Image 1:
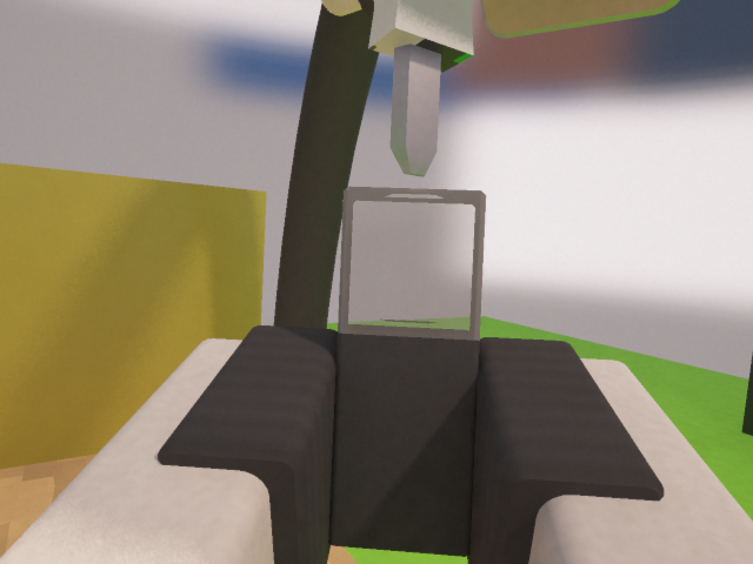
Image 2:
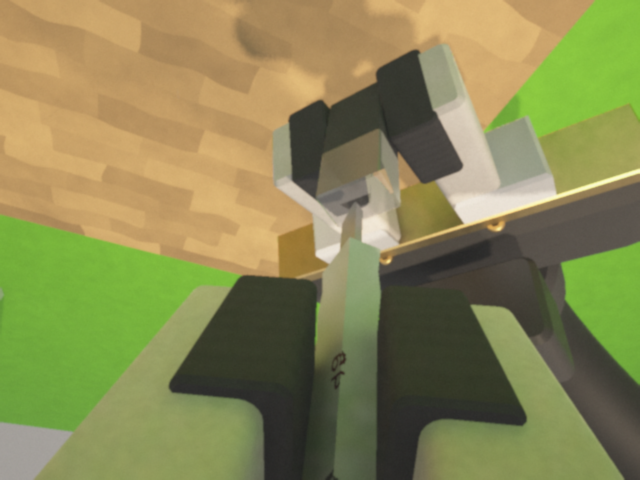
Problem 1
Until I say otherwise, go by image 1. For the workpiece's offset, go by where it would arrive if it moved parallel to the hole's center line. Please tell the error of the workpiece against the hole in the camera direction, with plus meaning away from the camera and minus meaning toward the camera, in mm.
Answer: +1.4 mm
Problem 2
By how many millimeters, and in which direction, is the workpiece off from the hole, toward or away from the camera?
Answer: 1.4 mm away from the camera
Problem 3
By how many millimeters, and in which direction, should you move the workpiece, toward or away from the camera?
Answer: 1.4 mm toward the camera
